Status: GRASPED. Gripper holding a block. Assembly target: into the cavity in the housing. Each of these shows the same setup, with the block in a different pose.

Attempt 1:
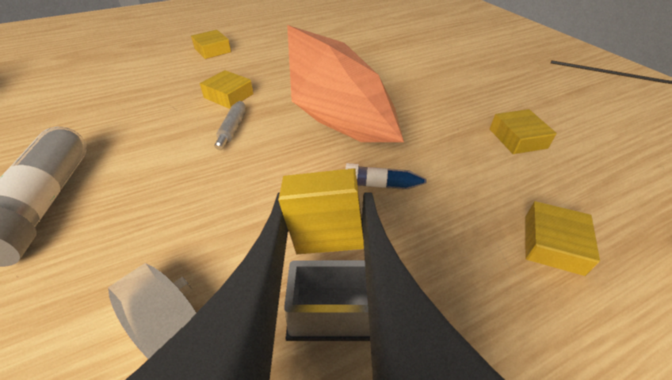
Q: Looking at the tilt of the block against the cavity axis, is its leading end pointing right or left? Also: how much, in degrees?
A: Right, 8°

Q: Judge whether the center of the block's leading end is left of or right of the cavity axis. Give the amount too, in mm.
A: Left, 1 mm

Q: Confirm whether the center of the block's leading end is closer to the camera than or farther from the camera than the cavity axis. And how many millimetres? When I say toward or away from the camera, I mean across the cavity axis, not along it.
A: Farther, 11 mm

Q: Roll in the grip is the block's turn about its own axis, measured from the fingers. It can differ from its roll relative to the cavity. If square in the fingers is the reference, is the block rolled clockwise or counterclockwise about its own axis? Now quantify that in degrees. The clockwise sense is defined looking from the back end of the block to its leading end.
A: 0°

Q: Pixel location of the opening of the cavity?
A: (333, 284)

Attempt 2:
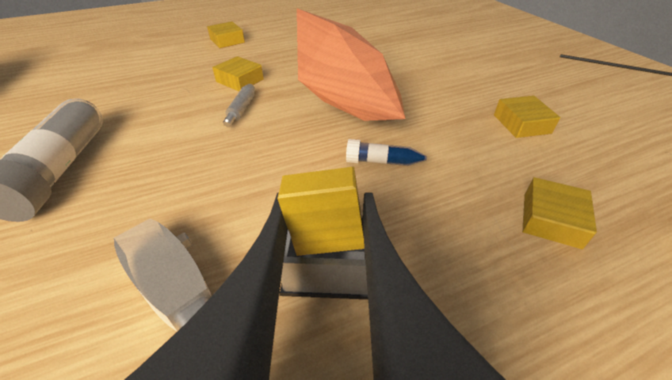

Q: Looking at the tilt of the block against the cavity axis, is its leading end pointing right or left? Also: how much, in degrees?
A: Right, 9°

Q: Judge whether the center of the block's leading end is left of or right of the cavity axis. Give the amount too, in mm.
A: Right, 1 mm

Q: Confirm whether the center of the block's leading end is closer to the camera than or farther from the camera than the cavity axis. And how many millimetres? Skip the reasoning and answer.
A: Closer, 3 mm

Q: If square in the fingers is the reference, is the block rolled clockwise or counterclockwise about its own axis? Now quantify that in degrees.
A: 0°

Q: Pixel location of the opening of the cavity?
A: (328, 241)

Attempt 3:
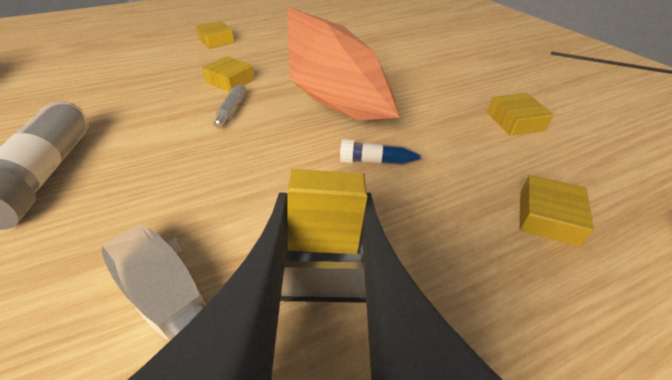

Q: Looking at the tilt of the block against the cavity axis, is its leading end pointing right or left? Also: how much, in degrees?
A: Left, 5°

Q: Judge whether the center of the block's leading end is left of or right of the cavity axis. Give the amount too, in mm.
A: 0 mm

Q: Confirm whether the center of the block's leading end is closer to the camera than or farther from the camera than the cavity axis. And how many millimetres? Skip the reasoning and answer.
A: 0 mm

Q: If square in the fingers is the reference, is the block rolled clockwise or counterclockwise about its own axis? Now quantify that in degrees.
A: 0°

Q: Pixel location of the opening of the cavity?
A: (324, 244)

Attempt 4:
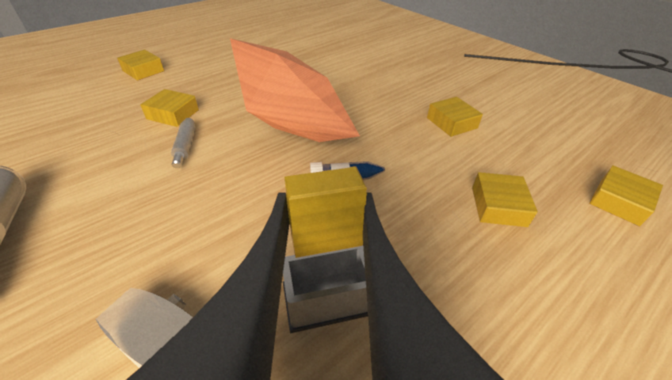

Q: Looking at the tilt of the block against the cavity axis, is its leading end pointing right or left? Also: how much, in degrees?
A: 0°

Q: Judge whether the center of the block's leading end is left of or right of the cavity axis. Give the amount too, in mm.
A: 0 mm

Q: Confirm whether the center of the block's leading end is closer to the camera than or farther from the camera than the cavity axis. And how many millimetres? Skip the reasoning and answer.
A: Farther, 1 mm

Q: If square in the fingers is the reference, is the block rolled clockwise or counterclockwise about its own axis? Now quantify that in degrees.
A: Counterclockwise, 13°

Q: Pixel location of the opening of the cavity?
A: (327, 270)

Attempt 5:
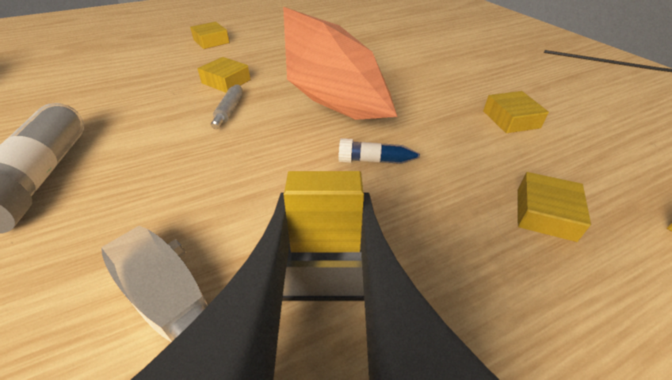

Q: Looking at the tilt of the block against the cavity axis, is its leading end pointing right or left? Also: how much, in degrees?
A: 0°

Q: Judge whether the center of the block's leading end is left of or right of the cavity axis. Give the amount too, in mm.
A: 0 mm

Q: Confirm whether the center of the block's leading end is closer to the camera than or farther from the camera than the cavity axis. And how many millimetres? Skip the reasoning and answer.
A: 0 mm

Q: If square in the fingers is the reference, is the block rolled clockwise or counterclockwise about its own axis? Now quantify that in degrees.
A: 0°

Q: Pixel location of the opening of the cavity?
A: (325, 243)

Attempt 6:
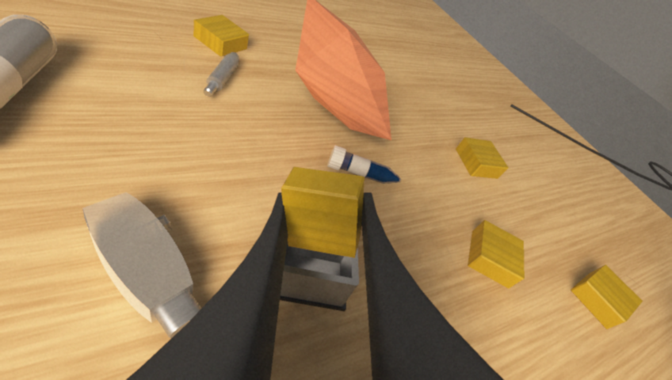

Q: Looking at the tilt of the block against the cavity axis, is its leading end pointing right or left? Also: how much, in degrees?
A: Right, 19°

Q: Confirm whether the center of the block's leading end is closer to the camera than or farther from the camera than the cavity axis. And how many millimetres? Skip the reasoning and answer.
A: Closer, 3 mm

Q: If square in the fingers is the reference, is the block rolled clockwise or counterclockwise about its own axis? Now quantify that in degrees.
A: Clockwise, 13°

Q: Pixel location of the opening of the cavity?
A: (317, 253)

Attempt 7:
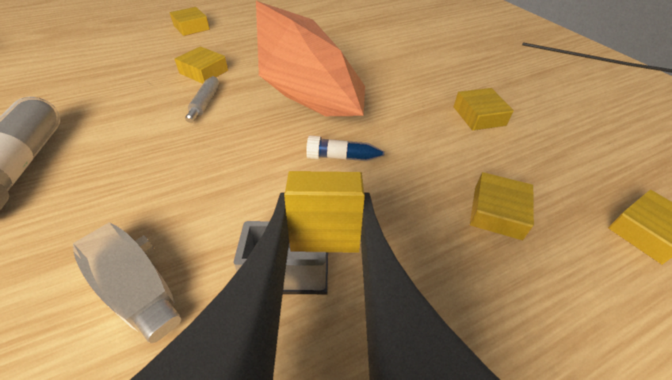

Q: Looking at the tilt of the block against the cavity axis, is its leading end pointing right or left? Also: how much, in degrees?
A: 0°

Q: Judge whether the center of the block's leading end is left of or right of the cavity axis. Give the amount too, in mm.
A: Right, 16 mm

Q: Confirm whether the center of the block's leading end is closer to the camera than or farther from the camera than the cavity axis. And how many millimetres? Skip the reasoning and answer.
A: Closer, 8 mm

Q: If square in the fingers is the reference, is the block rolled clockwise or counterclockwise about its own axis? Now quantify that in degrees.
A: 0°

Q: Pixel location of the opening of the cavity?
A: (282, 242)
